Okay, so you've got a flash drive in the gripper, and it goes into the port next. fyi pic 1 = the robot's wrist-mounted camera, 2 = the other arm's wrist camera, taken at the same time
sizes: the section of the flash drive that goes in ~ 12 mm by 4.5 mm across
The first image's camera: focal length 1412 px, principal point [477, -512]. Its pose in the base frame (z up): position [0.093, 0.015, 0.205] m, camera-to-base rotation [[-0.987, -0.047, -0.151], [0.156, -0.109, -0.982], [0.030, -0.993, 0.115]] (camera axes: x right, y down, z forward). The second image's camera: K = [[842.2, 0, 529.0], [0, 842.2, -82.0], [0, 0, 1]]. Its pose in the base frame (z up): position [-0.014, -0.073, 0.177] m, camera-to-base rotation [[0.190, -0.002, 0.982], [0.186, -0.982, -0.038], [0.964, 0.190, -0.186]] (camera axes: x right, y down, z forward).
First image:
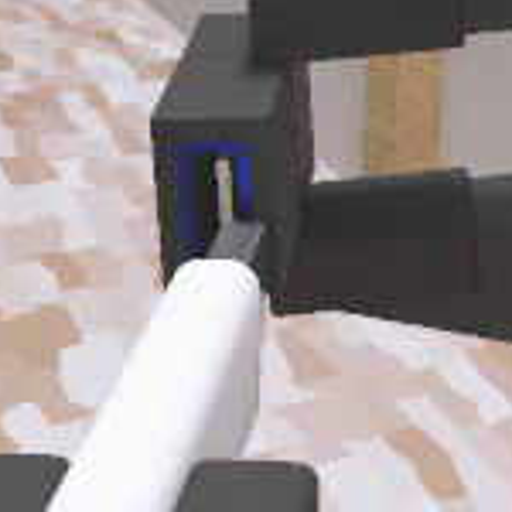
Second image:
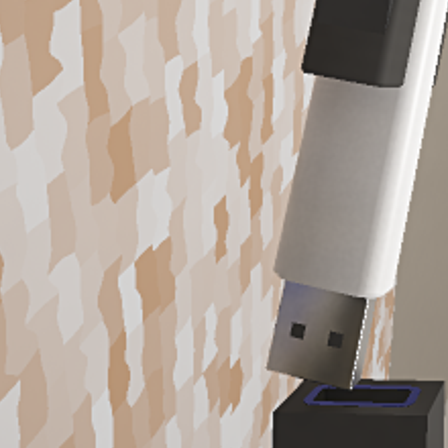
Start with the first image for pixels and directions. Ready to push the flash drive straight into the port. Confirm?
No. Tilt the flash drive's back end 4 deg right and 10 deg away from the camera, pivoting on its tip. Turn it 2 deg counterclockwise, as seen from its back end. Move the flash drive 5 mm left and 4 mm toward the camera. Then push it straight in.

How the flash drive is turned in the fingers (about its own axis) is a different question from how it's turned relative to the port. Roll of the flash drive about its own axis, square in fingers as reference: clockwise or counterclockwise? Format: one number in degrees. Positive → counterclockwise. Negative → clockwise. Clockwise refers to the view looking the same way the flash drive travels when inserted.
0

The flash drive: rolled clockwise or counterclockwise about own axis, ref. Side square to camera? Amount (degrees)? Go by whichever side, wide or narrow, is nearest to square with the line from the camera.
counterclockwise, 24 deg

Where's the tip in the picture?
[243, 281]

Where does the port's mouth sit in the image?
[215, 208]

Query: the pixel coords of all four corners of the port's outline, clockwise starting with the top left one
[187, 152], [235, 151], [244, 263], [196, 264]

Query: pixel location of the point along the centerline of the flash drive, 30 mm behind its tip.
[165, 458]

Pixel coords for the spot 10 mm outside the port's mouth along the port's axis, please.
[193, 270]

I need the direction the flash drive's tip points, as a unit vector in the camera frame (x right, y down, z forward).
[0.05, 0.07, 1.00]

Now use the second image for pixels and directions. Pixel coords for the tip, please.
[313, 375]

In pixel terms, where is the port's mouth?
[363, 395]

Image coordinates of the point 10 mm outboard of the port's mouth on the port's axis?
[365, 316]

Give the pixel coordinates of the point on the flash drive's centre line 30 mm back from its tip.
[360, 147]

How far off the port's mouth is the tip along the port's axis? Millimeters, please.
3 mm

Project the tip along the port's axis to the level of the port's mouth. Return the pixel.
[312, 403]

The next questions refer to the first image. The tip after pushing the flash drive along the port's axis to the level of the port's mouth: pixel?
[249, 260]

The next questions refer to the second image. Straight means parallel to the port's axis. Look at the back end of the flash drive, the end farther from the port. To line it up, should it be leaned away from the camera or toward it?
Away

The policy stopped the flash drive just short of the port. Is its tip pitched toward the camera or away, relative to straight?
Its tip is pitched away from the camera.
